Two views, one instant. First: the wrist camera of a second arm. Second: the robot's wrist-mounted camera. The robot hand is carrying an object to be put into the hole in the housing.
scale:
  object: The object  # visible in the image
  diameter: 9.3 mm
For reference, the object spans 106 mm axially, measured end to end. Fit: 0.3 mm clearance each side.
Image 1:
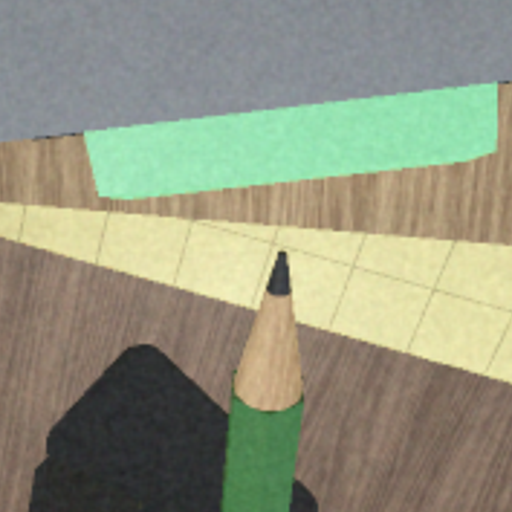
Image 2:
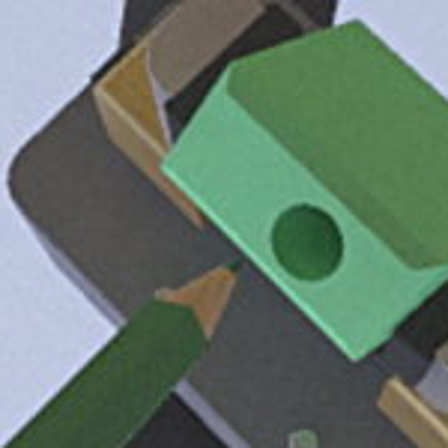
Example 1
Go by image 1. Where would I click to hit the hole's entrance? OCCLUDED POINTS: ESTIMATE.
(249, 150)
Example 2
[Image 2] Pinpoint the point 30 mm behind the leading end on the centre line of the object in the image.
(126, 381)
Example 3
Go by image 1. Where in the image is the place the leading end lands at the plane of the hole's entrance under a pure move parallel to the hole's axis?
(269, 147)
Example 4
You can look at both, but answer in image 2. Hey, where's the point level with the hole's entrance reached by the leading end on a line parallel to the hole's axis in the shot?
(295, 231)
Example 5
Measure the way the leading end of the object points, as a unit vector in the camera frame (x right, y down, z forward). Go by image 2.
[0.53, -0.50, 0.68]
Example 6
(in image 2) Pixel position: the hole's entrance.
(306, 243)
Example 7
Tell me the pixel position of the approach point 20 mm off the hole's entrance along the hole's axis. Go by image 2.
(220, 290)
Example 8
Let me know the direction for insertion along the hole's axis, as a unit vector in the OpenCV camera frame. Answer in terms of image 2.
[0.66, -0.37, 0.66]
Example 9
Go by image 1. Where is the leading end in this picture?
(282, 252)
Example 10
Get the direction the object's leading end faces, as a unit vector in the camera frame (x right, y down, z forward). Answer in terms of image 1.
[0.03, -0.82, -0.57]
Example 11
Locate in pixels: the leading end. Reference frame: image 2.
(239, 261)
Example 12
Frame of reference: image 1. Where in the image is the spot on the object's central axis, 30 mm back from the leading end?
(260, 450)
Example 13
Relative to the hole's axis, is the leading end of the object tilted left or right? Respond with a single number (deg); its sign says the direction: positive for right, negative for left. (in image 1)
11
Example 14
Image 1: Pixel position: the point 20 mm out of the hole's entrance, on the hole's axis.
(270, 303)
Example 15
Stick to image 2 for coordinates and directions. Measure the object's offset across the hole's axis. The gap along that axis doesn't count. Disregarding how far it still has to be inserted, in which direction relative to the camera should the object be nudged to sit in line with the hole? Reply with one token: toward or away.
toward
